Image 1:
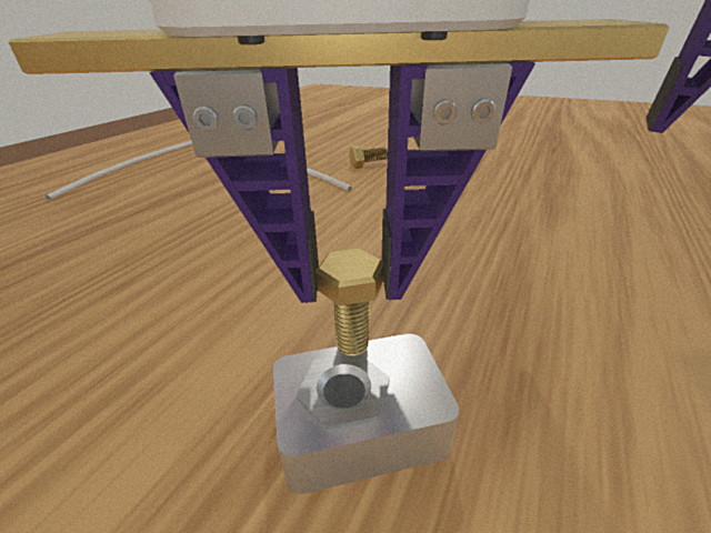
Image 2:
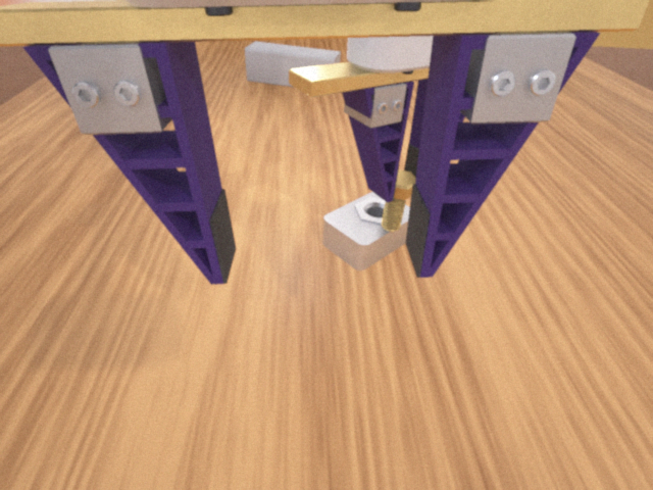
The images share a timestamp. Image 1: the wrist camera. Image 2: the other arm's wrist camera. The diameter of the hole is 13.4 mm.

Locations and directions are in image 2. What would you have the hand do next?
Shift the grasped fastener 10 mm left and 15 mm farther from the camera. Then guide it straight in.
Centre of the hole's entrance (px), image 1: (343, 385)
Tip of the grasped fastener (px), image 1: (352, 344)
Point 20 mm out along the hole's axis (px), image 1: (341, 339)
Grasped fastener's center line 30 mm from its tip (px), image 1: (350, 274)
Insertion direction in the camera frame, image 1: [0.02, 0.83, 0.55]
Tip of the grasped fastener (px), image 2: (390, 226)
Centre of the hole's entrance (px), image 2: (377, 209)
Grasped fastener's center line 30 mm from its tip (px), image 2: (399, 183)
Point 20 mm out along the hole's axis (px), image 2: (381, 182)
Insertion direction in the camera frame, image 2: [-0.05, 0.76, 0.65]
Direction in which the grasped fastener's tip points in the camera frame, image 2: [-0.05, 0.76, 0.65]
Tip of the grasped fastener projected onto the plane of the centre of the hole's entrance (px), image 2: (390, 226)
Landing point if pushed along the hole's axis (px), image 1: (352, 344)
